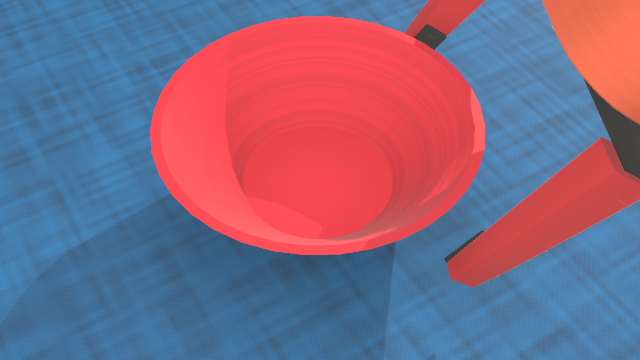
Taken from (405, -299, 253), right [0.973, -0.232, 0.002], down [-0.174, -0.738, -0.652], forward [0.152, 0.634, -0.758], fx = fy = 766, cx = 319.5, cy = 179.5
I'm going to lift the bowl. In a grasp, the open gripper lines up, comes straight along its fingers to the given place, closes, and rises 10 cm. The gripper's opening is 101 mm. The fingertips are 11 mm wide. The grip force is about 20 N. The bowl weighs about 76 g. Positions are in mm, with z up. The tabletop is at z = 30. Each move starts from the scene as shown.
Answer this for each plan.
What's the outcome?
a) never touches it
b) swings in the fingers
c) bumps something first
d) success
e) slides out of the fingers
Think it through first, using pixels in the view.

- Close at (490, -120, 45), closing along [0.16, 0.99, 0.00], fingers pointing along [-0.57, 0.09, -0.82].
Open fingertips: (408, 61) and (455, 262)
Their height above the table: 15 mm
Way in: clear.
The fingers overlap it by 26 mm from their tips.
They meet a corner or a slope.
That's too steep for friction to hold.
Answer: e

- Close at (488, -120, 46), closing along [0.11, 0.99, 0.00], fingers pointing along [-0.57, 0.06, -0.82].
Open fingertips: (399, 60) and (459, 261)
Their height above the table: 16 mm
Way in: clear.
The fingers overlap it by 26 mm from their tips.
They meet a corner or a slope.
That's too steep for friction to hold.
Answer: e
